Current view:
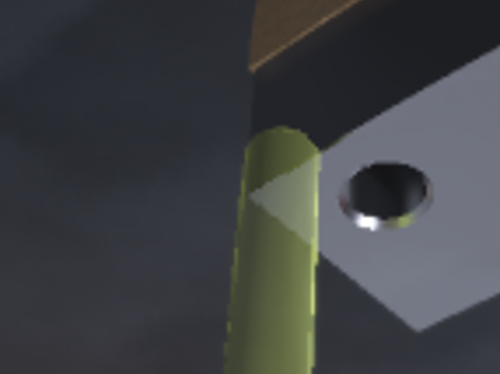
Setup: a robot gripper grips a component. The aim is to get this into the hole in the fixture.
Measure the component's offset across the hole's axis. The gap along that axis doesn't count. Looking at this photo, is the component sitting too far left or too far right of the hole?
It's sitting too far left.
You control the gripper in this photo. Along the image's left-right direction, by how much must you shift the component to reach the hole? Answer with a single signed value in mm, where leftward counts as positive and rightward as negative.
-15 mm
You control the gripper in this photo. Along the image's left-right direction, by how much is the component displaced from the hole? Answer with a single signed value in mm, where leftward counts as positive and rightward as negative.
+15 mm
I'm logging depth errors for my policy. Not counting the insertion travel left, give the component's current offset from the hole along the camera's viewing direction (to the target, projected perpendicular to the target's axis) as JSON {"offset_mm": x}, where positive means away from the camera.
{"offset_mm": -11}
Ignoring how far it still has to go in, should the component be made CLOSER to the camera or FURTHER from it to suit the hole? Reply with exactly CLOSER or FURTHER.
FURTHER
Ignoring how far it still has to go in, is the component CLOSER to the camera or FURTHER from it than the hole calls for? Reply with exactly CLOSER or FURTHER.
CLOSER
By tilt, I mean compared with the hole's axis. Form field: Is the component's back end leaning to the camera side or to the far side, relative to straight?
The back end leans 1.8° to the far side.
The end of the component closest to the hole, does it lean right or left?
It leans right.
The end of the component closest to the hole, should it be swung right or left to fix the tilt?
It should be swung left.
